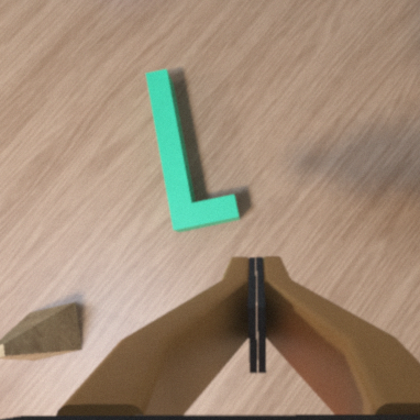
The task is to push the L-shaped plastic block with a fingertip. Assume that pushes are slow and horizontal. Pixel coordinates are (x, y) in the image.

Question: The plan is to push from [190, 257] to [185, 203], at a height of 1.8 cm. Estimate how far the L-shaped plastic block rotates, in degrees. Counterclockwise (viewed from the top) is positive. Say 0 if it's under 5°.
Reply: 0
